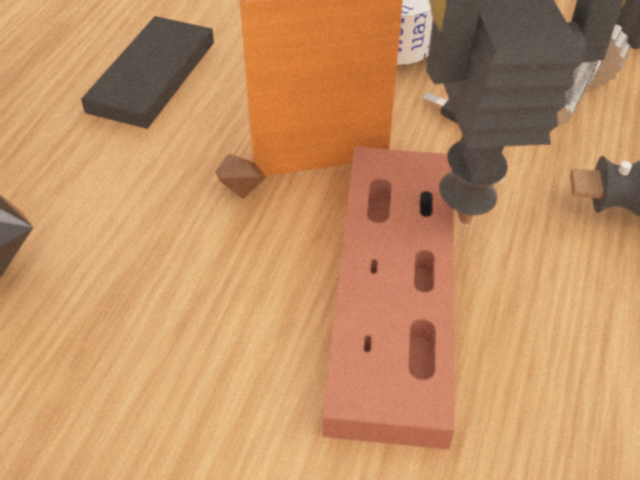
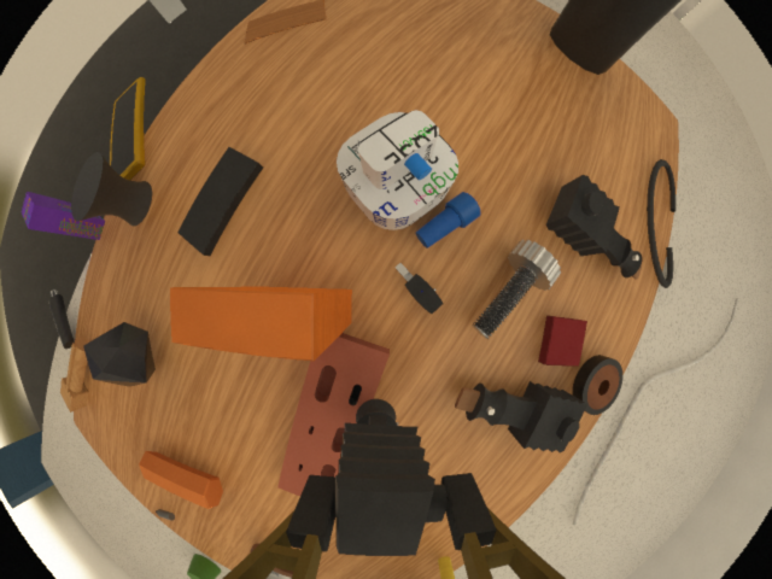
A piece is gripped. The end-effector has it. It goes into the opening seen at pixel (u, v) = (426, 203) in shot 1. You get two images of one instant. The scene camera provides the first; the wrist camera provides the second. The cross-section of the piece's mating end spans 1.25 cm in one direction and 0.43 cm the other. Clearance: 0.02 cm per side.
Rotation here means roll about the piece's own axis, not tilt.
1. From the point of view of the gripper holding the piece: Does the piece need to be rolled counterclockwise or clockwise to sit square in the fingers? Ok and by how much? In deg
6° counterclockwise
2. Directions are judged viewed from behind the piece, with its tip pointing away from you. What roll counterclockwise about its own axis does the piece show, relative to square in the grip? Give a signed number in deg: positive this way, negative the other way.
-6
